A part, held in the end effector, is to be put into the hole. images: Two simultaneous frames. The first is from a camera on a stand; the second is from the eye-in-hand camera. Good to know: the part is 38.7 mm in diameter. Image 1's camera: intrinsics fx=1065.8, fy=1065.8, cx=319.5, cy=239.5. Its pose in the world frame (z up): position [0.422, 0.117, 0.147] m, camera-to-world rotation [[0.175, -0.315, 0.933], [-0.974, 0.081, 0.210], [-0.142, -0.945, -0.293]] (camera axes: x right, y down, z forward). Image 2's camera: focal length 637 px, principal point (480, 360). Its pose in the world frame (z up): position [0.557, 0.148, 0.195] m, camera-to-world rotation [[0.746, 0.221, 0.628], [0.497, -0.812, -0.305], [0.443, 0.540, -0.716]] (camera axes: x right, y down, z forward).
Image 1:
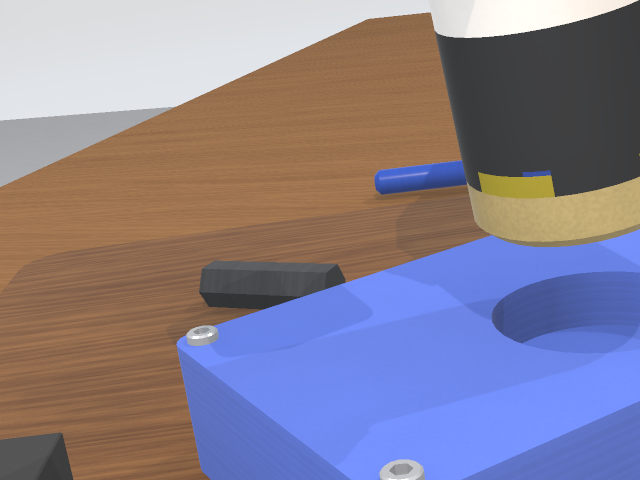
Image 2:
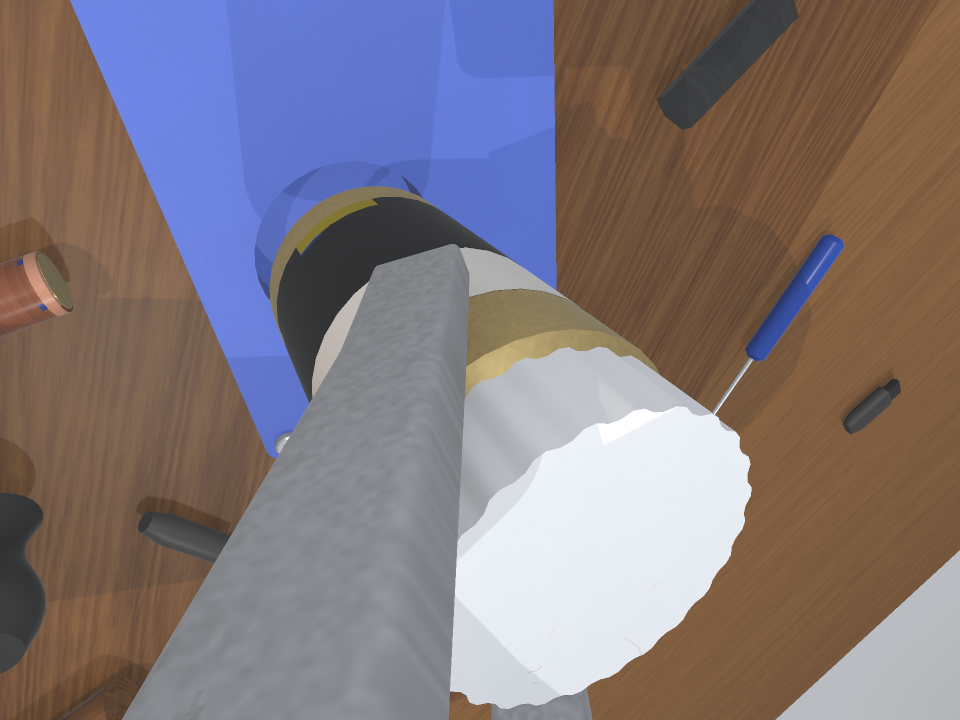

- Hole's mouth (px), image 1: (598, 308)
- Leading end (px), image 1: (579, 206)
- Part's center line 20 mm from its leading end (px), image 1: (562, 103)
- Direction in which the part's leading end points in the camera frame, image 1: [0.24, 0.90, 0.35]
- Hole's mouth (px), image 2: (350, 252)
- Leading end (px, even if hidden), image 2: (370, 283)
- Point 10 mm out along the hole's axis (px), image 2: (364, 272)
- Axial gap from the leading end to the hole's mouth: 22 mm
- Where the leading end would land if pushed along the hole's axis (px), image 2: (338, 238)
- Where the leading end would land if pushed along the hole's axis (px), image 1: (587, 317)
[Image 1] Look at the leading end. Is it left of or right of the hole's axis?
Left
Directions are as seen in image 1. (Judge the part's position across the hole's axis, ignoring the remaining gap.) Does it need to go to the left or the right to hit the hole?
right
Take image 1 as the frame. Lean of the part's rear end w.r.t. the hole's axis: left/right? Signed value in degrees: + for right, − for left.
-4.9
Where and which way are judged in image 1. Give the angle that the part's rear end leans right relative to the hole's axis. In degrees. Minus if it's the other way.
-4.9
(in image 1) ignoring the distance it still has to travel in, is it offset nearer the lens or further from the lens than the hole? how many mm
nearer the lens, 4 mm
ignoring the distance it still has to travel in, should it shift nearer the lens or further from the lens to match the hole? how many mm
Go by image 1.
further from the lens, 4 mm
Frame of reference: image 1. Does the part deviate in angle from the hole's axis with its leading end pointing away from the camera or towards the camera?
Away
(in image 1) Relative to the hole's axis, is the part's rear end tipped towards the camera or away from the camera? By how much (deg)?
5.1° towards
